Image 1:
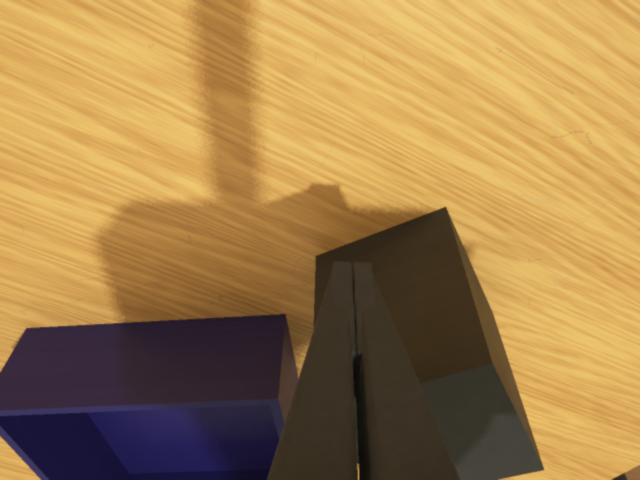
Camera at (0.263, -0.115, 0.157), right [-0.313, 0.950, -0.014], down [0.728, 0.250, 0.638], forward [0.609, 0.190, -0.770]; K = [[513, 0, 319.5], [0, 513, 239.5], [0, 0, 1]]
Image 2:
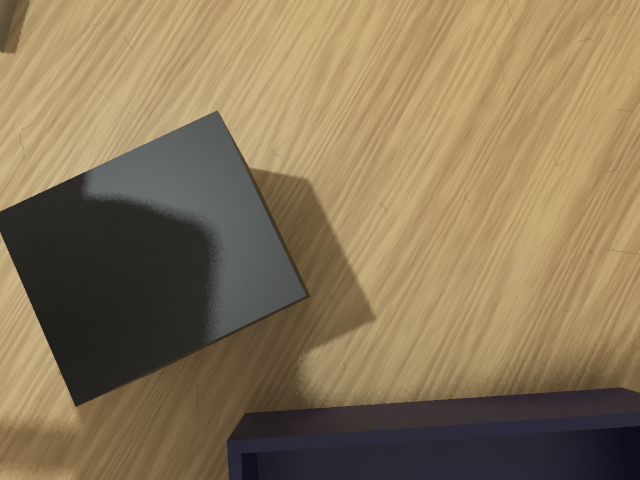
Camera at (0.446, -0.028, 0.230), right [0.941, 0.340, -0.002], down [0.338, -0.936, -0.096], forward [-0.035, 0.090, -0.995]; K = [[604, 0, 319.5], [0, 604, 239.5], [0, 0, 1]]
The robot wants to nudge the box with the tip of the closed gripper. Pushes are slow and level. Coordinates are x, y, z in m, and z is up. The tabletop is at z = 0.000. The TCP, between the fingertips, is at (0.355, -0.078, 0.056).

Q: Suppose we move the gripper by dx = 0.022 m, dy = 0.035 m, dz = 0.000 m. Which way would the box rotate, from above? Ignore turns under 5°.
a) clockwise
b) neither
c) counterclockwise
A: a
